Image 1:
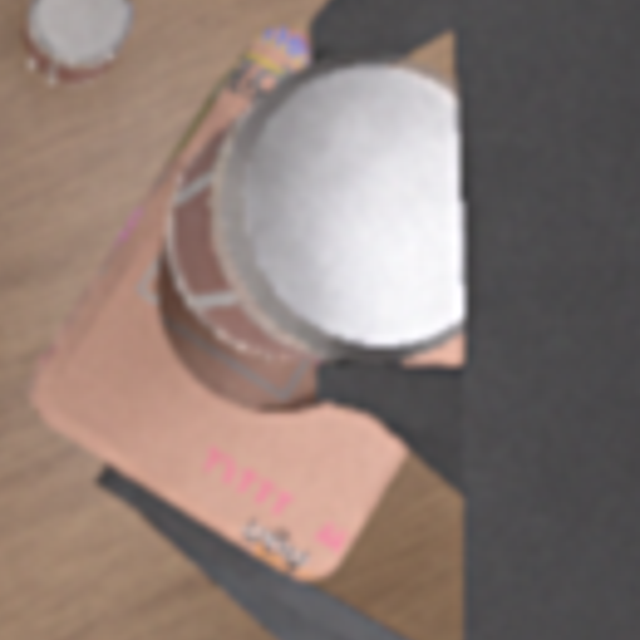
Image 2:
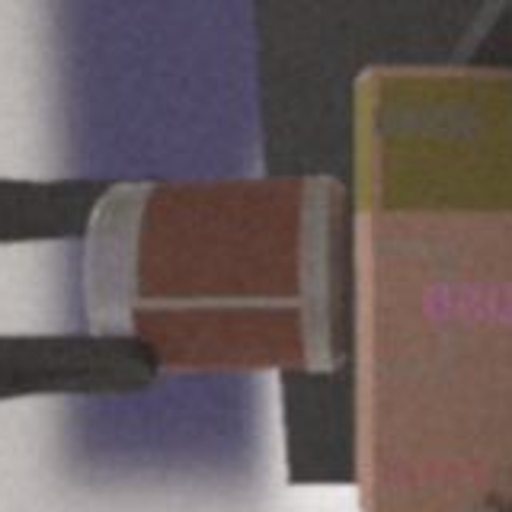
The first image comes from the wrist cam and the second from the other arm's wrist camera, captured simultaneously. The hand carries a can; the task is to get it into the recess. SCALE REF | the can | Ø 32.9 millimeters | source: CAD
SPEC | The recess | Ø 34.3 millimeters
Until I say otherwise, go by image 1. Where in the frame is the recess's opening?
(281, 287)
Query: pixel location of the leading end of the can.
(286, 235)
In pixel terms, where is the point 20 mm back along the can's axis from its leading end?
(326, 221)
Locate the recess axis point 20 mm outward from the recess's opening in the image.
(319, 281)
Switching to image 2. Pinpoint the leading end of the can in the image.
(345, 273)
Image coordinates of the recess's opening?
(361, 305)
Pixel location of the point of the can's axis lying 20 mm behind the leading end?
(229, 274)
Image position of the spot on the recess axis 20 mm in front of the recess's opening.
(241, 306)
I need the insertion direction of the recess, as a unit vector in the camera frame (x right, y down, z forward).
[1.00, 0.00, -0.08]
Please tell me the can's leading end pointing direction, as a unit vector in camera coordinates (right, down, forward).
[1.00, 0.00, -0.08]
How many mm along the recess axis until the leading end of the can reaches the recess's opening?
2.8 mm
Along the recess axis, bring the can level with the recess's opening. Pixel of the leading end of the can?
(362, 272)
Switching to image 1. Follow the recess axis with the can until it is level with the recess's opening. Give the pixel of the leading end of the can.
(281, 236)
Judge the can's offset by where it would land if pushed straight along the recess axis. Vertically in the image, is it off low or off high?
High
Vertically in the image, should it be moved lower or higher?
Lower
